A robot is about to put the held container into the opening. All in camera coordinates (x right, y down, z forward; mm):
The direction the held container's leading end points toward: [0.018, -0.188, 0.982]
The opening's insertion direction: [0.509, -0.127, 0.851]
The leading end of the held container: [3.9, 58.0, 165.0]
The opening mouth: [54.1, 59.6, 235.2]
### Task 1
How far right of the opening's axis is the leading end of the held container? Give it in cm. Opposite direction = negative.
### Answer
-0.80
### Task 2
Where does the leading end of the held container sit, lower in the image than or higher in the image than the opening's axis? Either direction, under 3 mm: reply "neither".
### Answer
Higher
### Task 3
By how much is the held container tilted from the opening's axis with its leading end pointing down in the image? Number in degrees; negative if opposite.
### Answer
-2
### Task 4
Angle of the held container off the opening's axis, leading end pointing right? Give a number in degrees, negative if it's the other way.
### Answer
-30
